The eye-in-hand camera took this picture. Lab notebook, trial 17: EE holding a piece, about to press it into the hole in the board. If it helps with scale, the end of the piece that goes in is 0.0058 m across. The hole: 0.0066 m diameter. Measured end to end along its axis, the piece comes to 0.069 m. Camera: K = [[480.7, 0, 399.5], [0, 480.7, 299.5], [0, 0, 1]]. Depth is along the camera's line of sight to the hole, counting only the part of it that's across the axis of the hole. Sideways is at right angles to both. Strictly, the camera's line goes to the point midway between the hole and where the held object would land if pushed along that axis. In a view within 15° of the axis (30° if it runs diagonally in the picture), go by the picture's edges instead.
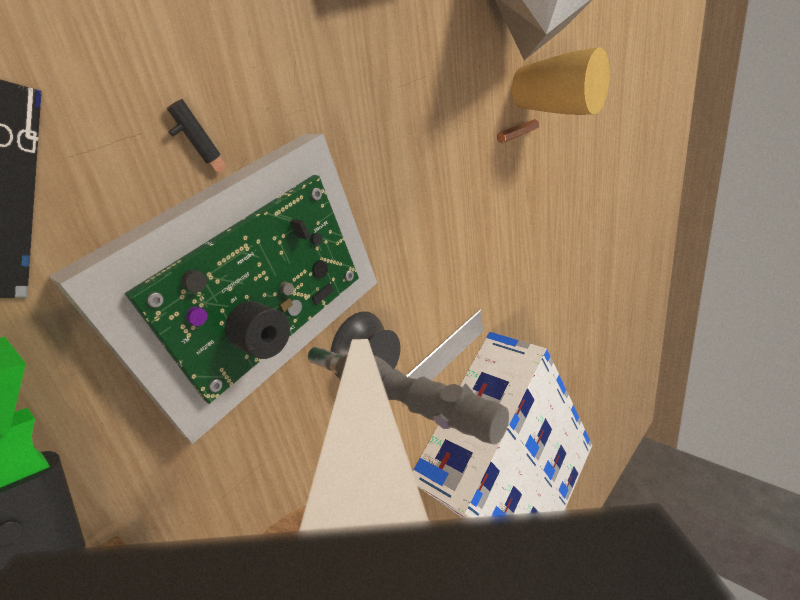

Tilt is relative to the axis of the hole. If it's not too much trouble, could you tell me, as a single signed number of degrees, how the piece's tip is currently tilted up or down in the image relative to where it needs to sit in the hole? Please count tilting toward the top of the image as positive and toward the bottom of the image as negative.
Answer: -3°
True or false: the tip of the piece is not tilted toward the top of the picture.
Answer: True
